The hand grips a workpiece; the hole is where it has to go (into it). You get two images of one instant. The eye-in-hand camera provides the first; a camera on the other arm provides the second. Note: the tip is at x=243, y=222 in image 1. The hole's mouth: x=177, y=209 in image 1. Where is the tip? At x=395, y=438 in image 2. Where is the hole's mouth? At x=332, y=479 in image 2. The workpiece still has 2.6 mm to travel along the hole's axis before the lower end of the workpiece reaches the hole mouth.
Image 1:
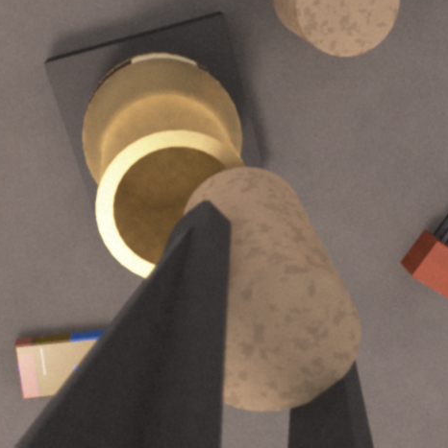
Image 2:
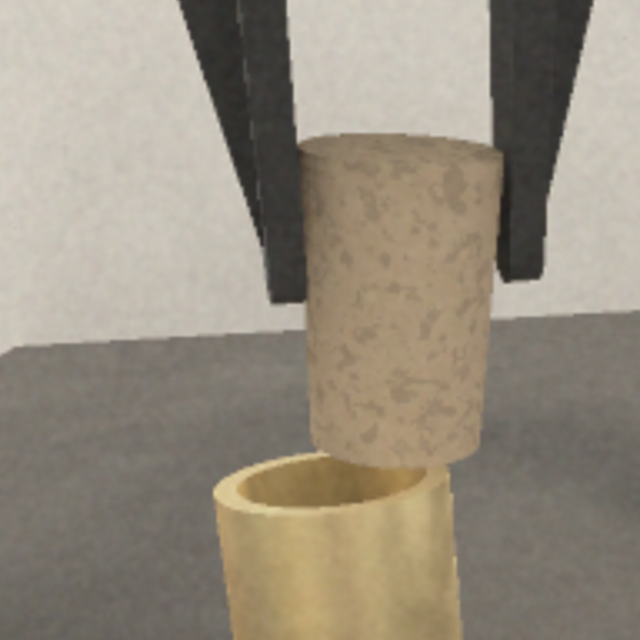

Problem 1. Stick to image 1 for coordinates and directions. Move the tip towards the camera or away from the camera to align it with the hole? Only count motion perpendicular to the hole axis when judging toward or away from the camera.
towards
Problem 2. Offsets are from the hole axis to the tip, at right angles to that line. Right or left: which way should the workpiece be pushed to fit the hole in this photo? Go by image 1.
It should be pushed to the left.
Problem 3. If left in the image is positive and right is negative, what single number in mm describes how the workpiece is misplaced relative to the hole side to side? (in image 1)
-11 mm
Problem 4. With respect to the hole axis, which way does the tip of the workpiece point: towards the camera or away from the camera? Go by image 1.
towards
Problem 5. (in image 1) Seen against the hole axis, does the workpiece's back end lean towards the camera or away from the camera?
away
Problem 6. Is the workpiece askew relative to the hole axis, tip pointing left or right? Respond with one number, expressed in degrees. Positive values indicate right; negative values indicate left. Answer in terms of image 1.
3.8
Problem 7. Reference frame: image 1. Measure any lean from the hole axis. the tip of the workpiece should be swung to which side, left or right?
left
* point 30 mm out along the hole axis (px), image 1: x=190, y=270
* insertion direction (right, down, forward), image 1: [-0.13, -0.32, 0.94]
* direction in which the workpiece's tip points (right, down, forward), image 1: [-0.10, -0.45, 0.89]
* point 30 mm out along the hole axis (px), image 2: x=306, y=244
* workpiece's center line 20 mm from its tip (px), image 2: x=398, y=292
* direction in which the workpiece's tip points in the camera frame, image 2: [-0.05, 0.91, 0.42]
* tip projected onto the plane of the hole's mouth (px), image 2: x=397, y=456
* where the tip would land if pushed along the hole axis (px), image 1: x=241, y=217
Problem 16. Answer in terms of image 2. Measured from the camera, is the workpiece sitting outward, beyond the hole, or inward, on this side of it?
Outward
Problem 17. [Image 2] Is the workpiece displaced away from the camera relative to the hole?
Yes
